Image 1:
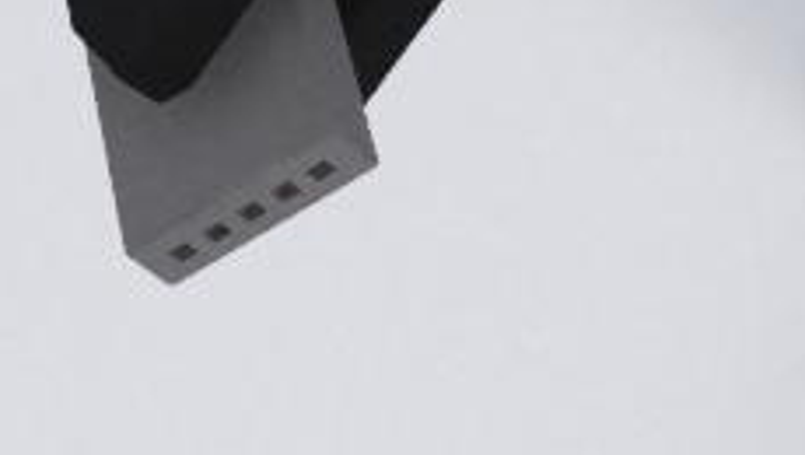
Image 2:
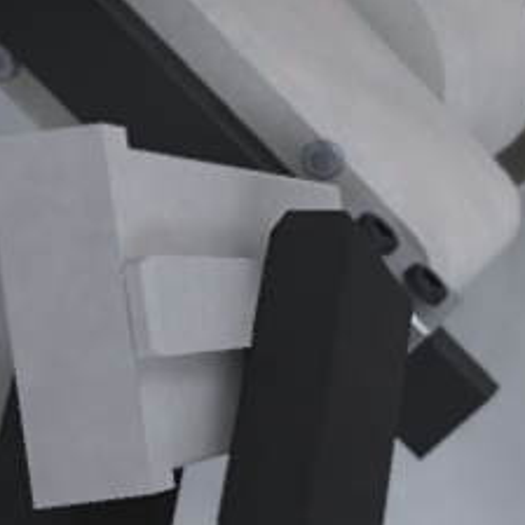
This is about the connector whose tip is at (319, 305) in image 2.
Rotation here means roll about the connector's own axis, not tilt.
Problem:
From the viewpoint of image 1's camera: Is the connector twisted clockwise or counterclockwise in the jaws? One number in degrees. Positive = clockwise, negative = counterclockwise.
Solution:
+7
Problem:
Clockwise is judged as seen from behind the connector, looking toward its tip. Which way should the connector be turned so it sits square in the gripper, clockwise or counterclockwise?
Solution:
clockwise
